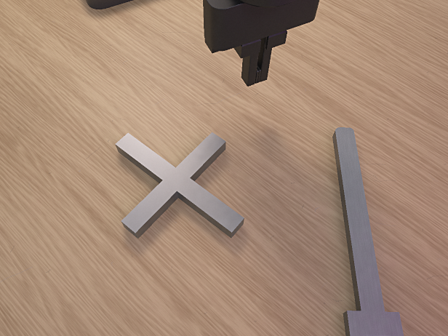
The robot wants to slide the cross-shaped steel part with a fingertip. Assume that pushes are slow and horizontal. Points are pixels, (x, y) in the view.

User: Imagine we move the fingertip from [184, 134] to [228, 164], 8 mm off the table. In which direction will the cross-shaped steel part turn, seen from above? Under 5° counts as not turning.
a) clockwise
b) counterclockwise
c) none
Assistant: a
